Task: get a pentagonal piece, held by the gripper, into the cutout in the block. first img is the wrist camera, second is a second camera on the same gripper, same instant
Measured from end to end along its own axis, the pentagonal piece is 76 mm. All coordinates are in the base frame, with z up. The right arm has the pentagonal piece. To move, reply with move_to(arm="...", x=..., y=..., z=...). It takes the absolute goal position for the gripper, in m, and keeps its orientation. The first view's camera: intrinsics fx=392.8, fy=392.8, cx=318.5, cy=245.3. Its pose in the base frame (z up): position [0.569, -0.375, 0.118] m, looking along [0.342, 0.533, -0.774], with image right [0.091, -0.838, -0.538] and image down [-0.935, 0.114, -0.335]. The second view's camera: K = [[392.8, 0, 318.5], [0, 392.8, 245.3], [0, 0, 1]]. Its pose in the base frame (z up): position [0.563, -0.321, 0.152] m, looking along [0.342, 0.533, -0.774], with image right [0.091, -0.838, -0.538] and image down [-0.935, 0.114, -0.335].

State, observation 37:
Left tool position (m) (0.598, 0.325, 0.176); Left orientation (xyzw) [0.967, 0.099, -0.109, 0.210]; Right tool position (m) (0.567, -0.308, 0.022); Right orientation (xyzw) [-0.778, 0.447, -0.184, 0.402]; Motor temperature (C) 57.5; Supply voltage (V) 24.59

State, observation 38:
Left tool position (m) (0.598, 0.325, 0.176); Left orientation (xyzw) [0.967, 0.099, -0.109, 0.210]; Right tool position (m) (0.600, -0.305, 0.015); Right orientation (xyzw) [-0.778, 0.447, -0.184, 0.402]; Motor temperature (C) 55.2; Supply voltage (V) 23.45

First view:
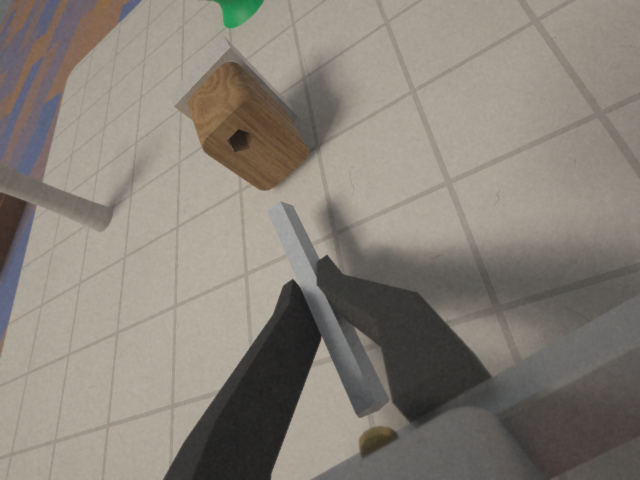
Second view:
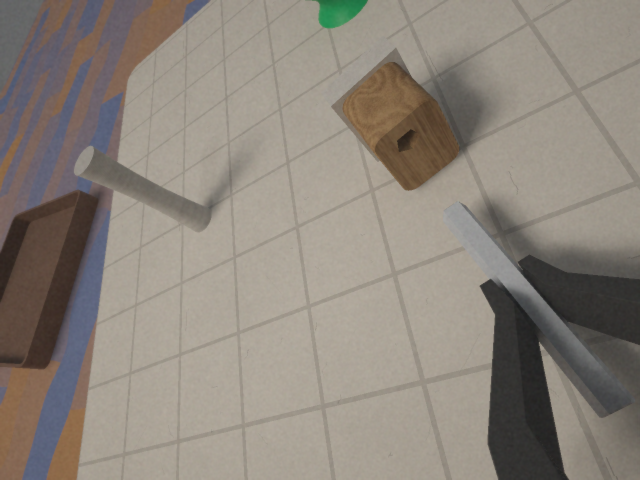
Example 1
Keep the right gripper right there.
move_to(arm="right", x=0.600, y=-0.305, z=0.015)

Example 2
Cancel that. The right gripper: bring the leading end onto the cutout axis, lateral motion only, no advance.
move_to(arm="right", x=0.602, y=-0.308, z=0.028)
